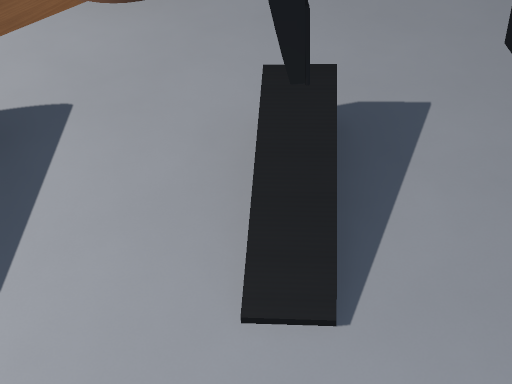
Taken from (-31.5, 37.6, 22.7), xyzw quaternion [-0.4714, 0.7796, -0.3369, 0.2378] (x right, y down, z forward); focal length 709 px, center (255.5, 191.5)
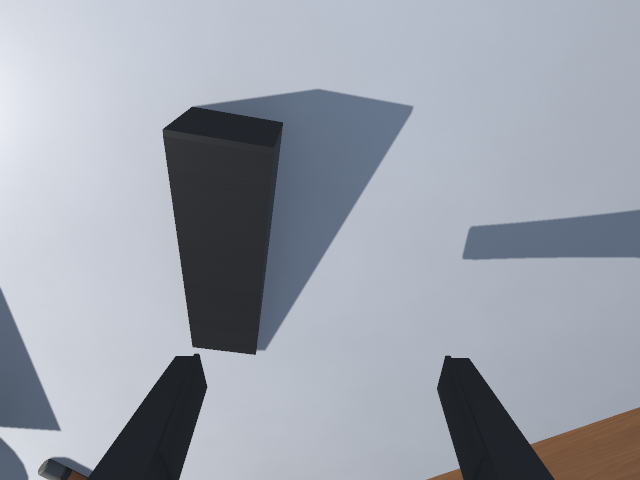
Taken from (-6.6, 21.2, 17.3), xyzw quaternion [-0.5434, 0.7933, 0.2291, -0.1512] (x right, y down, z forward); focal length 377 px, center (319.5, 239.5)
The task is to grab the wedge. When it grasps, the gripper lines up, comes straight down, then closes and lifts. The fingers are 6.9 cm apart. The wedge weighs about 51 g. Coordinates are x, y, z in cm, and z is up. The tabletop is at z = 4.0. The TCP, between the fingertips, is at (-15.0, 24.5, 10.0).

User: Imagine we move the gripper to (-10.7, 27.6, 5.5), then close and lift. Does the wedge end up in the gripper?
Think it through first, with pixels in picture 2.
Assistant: Open fingertips: (99, 211) and (294, 212)
Their height above the table: 1.5 cm
Way in: clear.
The fingers overlap it by 0.8 cm from their tips.
Width at the pads: 3.1 cm
Once gripped, the pads press on it head-on.
Weight: about 51 g
Center of mass: (227, 232), 1.2 cm horizontally from the middle of where it's gripped
The pads can hold that.
Answer: Yes

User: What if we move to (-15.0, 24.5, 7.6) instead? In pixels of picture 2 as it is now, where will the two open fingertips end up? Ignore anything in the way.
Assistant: (222, 312) and (421, 314)

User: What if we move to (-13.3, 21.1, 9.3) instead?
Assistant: (287, 279) and (546, 281)
